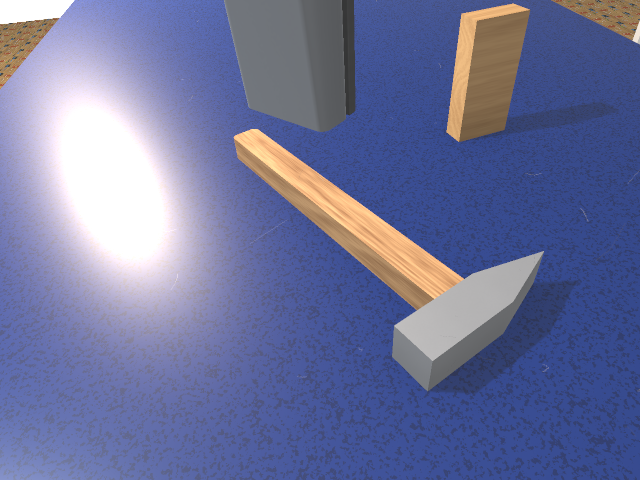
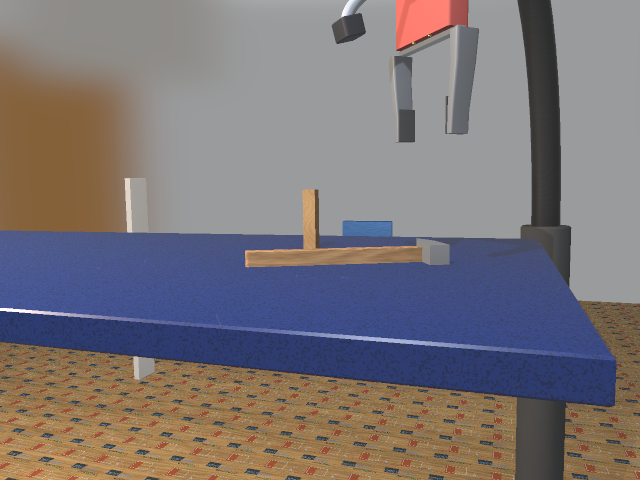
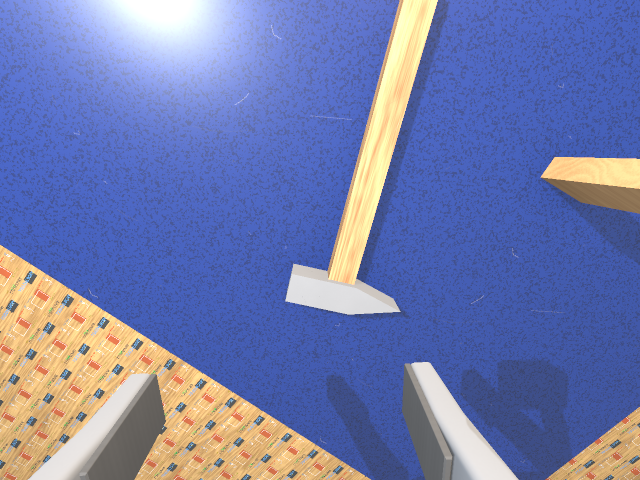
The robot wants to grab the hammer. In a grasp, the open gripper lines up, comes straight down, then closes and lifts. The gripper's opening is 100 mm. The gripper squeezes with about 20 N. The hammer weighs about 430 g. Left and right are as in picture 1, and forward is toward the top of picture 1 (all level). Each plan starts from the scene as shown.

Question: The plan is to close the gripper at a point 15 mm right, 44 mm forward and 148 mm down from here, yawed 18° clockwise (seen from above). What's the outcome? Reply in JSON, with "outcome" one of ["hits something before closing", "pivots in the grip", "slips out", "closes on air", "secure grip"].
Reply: {"outcome": "secure grip"}

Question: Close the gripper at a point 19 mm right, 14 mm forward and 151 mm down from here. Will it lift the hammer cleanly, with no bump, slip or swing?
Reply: Yes

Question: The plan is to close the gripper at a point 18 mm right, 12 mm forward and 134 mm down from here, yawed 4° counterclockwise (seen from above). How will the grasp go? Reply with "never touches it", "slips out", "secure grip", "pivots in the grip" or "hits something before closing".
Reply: slips out

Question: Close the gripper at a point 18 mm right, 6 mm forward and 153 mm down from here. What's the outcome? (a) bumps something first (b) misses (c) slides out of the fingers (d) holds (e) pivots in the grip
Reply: d

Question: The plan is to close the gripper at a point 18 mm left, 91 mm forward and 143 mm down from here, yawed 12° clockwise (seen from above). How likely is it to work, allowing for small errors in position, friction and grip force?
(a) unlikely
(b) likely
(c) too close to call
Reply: c

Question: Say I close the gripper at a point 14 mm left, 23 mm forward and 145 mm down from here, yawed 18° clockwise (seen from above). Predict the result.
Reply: It's held firmly, and lifts cleanly.

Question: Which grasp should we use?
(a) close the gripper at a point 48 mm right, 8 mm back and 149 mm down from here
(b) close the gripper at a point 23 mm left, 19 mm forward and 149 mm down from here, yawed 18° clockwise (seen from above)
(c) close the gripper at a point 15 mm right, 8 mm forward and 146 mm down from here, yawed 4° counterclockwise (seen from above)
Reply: (c)

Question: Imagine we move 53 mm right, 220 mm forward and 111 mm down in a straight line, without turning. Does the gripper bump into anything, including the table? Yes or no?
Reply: Yes

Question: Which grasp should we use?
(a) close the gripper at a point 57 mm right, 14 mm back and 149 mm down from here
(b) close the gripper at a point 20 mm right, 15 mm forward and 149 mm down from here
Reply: (b)
